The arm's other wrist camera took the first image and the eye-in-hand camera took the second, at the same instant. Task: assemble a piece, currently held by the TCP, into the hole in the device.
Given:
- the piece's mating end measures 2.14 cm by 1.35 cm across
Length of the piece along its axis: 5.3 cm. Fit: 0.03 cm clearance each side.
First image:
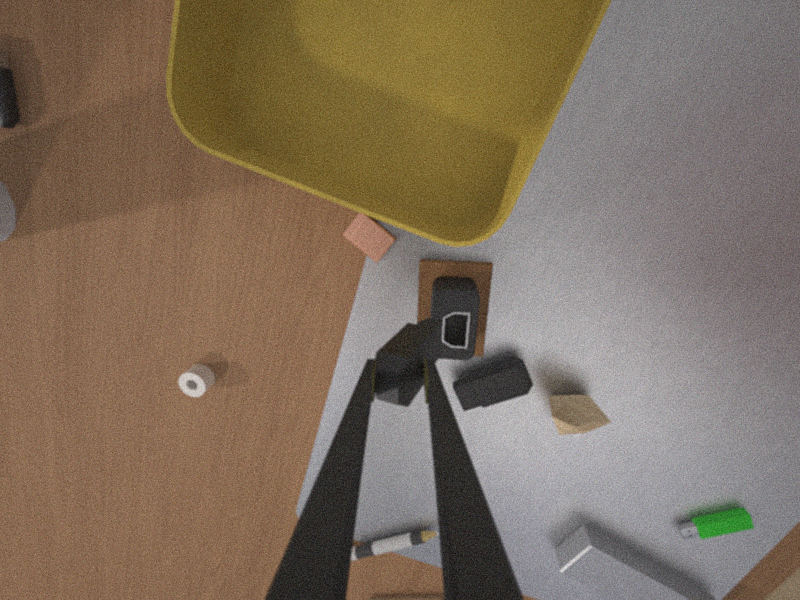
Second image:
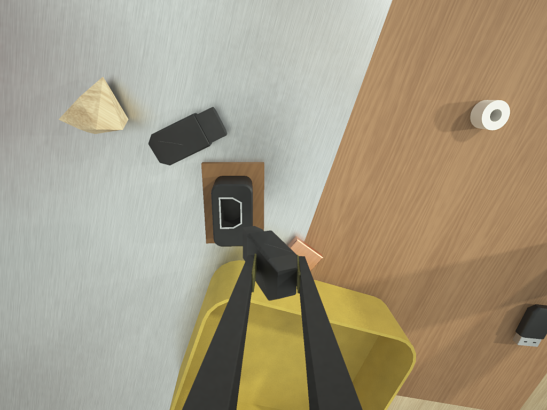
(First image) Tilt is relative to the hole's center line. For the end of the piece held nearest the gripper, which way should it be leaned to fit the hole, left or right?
right
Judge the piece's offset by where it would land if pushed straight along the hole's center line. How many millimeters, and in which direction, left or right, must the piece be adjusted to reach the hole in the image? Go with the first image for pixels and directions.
14.6 mm, right
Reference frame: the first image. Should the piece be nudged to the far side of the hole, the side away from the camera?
Yes
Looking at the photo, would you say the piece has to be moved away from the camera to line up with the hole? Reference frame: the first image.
Yes
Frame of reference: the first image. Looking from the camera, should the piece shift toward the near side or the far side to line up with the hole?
Far side
